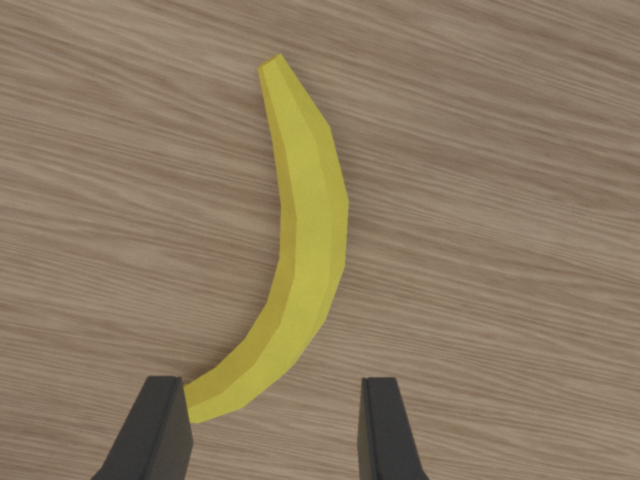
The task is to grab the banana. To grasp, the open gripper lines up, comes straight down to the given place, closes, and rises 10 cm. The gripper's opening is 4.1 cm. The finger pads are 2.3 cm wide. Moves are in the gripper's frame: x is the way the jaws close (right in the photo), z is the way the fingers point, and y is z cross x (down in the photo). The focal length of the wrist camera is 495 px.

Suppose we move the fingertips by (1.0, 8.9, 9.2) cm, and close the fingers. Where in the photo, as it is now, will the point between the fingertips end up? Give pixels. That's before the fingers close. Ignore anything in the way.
(315, 383)

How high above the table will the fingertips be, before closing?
0.9 cm

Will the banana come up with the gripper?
No.

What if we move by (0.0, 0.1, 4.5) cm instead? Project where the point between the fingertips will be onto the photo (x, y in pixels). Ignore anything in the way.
(284, 301)
